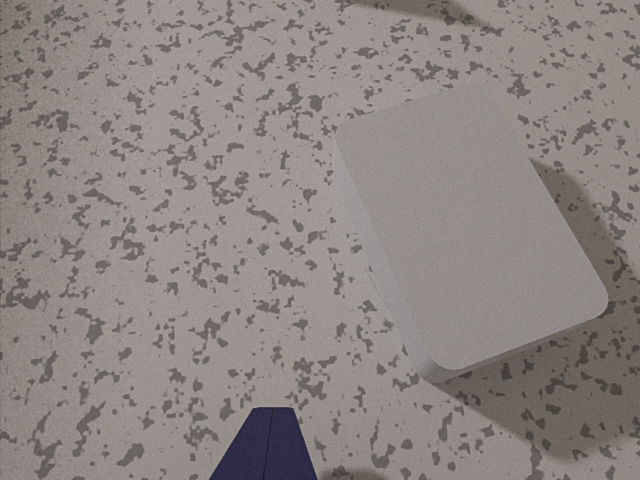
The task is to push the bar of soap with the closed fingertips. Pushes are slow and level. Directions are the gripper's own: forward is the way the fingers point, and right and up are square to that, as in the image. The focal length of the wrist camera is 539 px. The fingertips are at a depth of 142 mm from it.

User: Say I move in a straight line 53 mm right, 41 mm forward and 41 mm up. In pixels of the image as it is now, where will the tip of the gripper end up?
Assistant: (451, 216)

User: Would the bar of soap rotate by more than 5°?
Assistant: No

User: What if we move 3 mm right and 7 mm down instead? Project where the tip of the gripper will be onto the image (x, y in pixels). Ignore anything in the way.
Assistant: (284, 436)

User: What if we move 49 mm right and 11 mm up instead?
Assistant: (462, 381)

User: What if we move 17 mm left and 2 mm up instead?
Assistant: (207, 411)

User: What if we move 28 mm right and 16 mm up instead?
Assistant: (383, 366)
